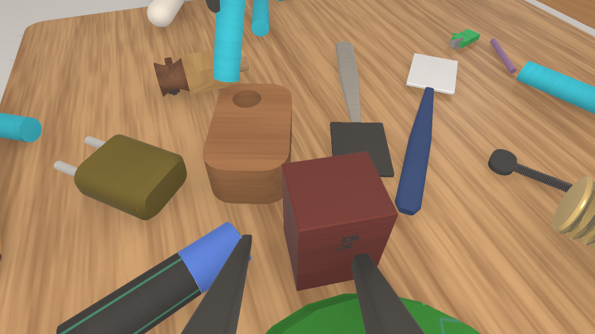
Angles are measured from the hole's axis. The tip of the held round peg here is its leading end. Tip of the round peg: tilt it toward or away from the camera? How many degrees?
Away, 17°
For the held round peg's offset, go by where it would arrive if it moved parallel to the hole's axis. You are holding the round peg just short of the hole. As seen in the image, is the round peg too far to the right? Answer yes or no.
No
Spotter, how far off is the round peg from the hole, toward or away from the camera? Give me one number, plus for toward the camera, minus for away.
-11.4 mm
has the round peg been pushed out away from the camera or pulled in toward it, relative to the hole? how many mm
pushed out away from the camera, 11.4 mm
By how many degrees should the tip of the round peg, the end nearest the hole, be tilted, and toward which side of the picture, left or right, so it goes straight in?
12° to the right
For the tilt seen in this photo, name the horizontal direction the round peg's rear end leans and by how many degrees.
Right, 12°
